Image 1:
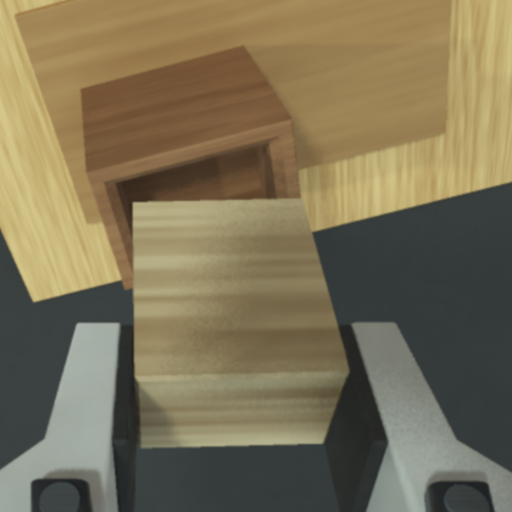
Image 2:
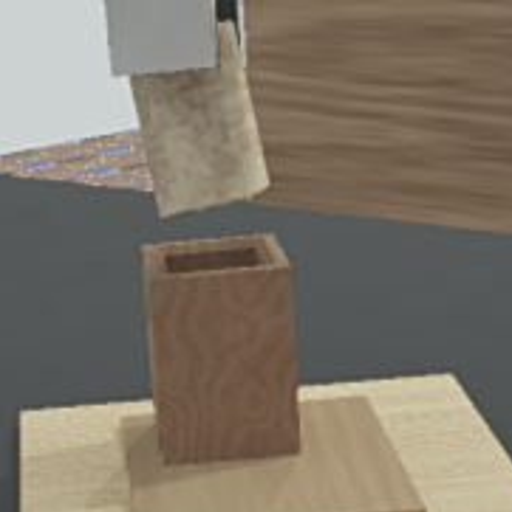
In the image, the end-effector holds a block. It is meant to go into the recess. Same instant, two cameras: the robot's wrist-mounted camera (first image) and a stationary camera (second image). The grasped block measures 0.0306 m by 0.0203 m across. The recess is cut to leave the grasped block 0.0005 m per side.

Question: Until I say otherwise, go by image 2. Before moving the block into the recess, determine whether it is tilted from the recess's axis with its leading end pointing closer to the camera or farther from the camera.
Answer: Closer
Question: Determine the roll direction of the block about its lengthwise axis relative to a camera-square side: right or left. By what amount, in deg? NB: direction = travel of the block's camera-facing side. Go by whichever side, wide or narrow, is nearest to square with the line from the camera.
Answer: Left, 10°
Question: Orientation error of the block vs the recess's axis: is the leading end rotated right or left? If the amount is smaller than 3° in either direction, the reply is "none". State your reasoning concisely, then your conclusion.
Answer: Leading end at [216, 202]
20 mm back along its center line: [196, 114]
If it were straight, that would be at [210, 112]
The difference has a component of 14.1 px left
At about 4.54 px/mm, that's 14.1 / 4.54 = 3.1 mm
Its tail end leans asin(3.1 / 20) = 9° that way, so its leading end points right
Final answer: Right
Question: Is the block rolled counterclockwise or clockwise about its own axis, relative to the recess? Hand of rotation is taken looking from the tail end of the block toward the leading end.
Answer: Clockwise
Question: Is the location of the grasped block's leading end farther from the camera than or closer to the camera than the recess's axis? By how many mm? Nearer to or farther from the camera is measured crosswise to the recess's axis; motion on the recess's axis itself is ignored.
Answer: Closer, 0.3 mm
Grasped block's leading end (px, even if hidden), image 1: [214, 238]
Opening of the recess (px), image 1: [202, 211]
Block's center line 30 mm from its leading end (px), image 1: [231, 370]
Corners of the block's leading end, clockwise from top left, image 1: [135, 202], [298, 198], [284, 270], [138, 274]
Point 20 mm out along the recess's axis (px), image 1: [221, 270]
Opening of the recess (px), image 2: [213, 255]
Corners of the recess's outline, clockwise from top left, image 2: [162, 247], [255, 238], [267, 263], [169, 272]
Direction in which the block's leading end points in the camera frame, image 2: [0.24, 0.95, 0.20]
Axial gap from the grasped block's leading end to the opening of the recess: 11.8 mm
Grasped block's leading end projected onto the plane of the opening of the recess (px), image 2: [219, 255]
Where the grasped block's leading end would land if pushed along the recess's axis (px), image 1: [203, 205]
